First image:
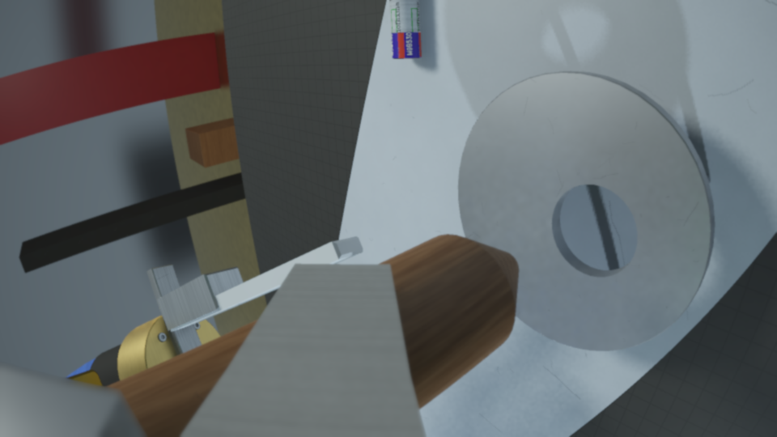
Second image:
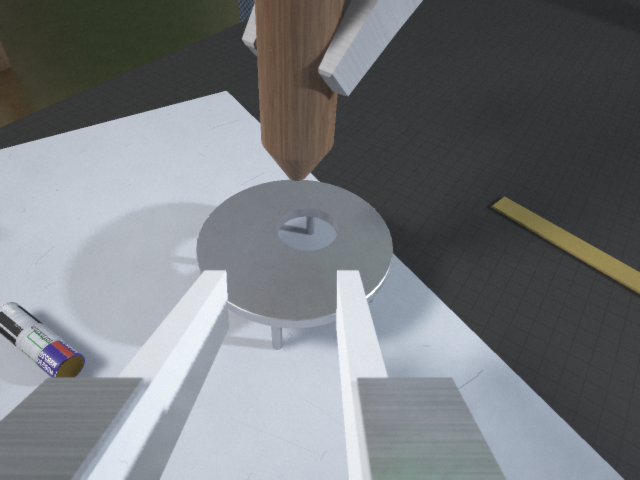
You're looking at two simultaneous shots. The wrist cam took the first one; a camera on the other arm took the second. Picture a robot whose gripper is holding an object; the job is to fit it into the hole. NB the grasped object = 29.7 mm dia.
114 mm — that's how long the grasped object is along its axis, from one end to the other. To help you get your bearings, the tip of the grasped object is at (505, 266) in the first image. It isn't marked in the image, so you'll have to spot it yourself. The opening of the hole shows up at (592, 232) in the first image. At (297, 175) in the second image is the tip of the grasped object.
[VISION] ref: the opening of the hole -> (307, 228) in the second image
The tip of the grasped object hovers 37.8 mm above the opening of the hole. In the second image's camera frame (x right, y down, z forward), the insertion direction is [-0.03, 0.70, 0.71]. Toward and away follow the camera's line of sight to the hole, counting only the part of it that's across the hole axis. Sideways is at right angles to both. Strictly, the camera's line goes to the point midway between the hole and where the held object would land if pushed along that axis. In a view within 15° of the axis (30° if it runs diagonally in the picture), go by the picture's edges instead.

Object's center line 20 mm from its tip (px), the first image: (456, 298)
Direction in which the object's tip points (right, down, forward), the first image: [0.74, -0.30, 0.60]
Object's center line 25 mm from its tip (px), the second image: (297, 124)
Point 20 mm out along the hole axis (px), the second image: (308, 198)
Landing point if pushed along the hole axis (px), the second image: (297, 236)
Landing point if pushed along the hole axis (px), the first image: (572, 222)
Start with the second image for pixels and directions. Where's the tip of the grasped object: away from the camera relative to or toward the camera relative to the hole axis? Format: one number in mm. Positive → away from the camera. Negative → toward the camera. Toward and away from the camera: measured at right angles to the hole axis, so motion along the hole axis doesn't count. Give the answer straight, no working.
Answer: -6
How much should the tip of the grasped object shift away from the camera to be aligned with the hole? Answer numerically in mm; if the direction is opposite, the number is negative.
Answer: +6
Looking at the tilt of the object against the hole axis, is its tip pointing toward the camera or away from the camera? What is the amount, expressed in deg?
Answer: 1.2° toward
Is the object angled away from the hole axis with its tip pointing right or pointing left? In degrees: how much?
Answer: 0.8° left
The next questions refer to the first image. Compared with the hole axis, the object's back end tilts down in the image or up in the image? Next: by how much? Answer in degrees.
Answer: 1.0° down
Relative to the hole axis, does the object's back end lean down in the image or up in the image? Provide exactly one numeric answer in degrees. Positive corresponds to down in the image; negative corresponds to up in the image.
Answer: +1.0
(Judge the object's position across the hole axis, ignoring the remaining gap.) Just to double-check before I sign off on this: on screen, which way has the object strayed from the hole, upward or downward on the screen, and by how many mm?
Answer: Upward, 6 mm
